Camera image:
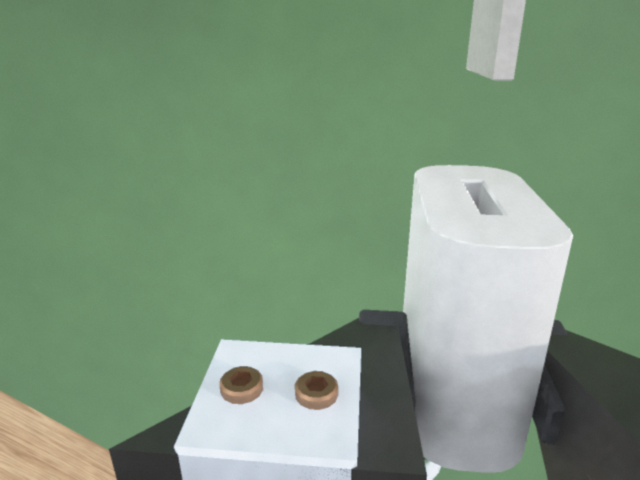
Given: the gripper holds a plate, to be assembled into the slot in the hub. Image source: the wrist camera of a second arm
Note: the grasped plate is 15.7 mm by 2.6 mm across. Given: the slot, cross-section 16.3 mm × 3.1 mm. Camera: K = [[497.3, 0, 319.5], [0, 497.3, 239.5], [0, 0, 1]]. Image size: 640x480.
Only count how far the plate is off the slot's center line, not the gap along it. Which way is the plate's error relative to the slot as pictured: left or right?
Left
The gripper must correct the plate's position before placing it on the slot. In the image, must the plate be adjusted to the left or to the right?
To the right
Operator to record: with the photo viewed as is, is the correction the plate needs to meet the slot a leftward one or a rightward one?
Rightward
